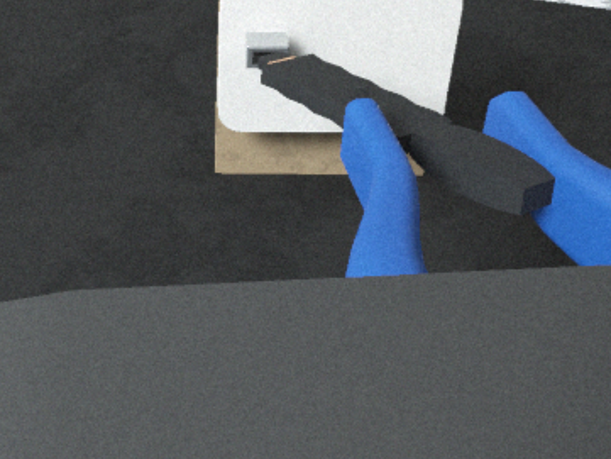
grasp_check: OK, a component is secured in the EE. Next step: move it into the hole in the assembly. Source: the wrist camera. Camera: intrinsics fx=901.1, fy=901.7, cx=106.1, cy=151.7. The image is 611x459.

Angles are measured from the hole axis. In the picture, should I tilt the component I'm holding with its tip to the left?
No
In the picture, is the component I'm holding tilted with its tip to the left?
Yes
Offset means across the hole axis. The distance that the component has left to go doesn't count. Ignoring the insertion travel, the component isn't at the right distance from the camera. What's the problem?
It's too close to the camera.
